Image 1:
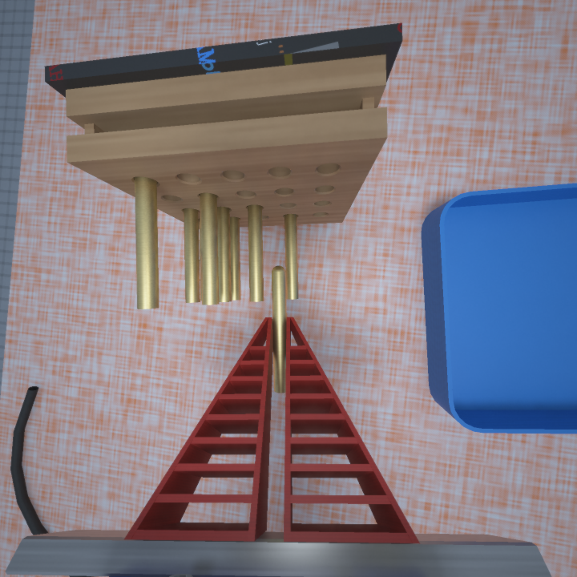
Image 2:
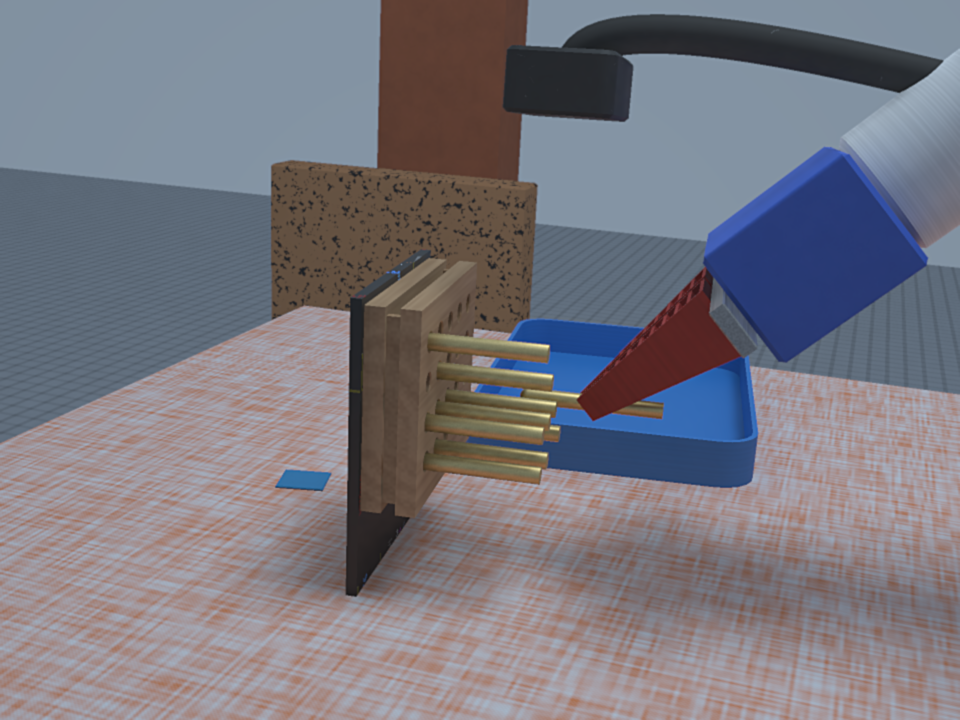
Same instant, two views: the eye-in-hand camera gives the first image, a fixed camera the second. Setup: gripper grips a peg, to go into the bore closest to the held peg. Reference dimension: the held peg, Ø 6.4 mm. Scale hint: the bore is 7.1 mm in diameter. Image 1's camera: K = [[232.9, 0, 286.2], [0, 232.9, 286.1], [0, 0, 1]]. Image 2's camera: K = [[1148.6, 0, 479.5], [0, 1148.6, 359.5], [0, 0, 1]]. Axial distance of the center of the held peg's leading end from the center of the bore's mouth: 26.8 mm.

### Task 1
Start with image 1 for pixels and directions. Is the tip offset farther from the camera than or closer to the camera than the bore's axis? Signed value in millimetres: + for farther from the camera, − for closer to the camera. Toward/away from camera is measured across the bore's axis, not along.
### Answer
0
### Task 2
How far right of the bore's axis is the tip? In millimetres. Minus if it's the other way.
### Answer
-5
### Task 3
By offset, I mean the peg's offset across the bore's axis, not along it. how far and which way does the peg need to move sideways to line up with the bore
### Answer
5 mm right
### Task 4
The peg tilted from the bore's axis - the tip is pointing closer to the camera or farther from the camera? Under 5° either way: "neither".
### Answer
neither
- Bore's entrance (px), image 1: [288, 206]
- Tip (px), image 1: [278, 265]
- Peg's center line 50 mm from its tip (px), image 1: [280, 377]
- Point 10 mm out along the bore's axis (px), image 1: [288, 228]
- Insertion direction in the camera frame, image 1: [-0.02, -1.00, 0.00]
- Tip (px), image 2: [520, 394]
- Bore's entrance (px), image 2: [456, 385]
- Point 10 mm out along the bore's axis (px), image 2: [480, 388]
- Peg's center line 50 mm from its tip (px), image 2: [648, 409]
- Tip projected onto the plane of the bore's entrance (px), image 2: [453, 387]
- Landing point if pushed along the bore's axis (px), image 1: [277, 206]
